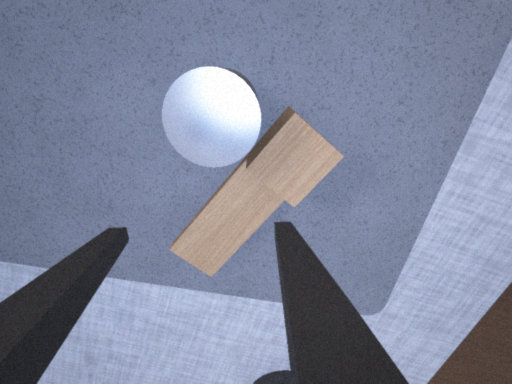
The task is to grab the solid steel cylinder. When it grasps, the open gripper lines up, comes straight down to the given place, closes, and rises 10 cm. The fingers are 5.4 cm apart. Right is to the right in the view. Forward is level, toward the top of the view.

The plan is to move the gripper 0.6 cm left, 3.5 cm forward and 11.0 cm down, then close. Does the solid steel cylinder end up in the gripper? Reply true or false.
false

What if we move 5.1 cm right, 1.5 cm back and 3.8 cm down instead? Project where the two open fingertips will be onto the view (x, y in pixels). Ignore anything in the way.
(263, 219) and (369, 215)

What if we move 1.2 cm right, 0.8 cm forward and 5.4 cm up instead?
(74, 340) and (359, 330)

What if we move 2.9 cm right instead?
(207, 232) and (353, 227)

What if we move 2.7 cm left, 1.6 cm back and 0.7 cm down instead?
(75, 258) and (206, 254)

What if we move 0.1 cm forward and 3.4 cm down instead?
(155, 194) and (269, 190)

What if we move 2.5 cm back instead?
(138, 287) and (272, 283)

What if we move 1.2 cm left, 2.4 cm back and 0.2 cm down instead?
(110, 282) and (243, 278)
